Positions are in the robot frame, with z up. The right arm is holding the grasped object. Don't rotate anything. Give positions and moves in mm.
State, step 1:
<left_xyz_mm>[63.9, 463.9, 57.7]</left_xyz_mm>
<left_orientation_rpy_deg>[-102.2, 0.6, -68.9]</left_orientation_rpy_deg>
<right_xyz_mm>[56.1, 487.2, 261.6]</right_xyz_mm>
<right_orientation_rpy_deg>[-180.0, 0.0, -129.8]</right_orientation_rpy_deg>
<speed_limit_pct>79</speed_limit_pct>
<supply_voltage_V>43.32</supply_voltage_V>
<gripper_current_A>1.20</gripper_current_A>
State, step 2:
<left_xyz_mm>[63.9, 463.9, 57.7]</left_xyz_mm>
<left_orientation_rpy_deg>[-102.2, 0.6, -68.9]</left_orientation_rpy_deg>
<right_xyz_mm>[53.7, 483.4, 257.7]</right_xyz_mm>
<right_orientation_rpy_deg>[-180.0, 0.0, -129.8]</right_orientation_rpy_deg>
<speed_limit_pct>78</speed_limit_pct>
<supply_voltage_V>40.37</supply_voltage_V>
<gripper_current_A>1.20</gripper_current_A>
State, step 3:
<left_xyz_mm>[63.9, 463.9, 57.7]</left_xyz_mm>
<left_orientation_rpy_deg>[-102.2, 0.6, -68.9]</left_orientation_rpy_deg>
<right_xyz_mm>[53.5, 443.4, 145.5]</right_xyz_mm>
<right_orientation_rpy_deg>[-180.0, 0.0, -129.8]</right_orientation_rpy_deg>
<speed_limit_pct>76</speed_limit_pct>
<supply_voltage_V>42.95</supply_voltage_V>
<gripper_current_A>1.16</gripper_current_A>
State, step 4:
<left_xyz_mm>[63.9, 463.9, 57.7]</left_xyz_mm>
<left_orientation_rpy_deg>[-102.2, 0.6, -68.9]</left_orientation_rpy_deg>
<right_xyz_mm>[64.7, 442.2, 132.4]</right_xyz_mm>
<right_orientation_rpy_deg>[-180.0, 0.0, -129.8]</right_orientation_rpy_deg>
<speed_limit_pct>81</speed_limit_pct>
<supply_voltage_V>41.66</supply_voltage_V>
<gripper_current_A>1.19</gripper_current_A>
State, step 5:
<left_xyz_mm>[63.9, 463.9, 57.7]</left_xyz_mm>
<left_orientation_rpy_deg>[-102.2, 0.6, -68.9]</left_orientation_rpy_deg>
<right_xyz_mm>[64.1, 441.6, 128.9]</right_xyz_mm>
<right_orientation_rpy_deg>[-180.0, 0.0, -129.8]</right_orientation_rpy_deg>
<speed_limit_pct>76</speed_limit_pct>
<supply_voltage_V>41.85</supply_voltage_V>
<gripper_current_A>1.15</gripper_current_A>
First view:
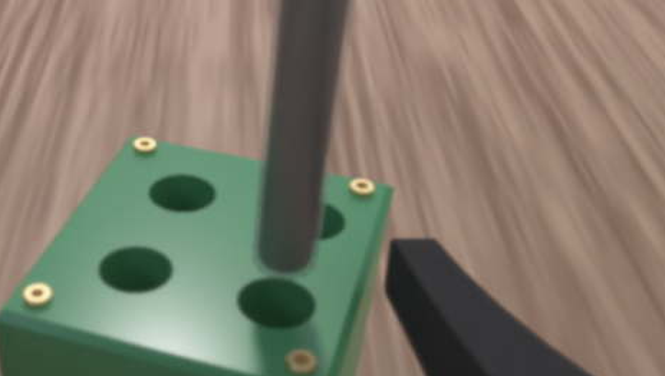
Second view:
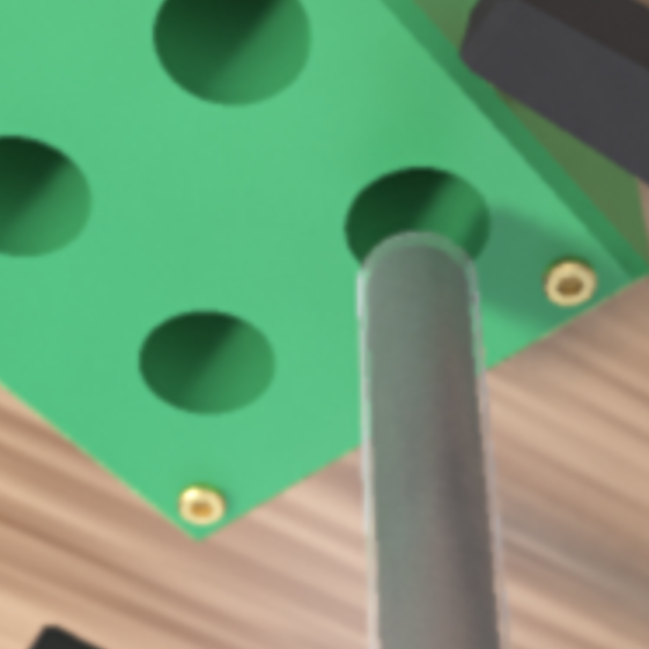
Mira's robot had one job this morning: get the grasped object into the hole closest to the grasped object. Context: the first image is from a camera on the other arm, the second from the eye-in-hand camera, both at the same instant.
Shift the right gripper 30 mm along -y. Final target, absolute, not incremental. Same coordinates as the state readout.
[64.1, 411.6, 128.9]

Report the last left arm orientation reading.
[-102.2, 0.6, -68.9]

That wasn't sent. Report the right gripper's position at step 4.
[64.7, 442.2, 132.4]

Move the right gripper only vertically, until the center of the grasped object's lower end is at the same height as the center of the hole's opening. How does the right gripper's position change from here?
[0.0, 0.0, -7.5]
